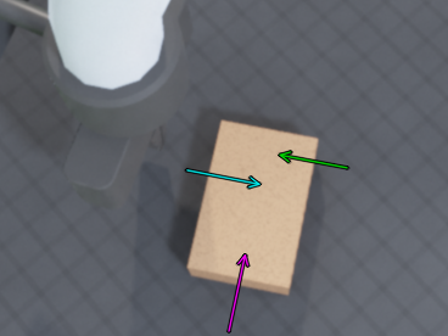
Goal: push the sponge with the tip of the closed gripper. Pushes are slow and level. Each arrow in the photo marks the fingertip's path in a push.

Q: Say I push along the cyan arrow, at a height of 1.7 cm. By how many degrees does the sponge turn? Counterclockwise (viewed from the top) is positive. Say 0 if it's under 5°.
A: -25
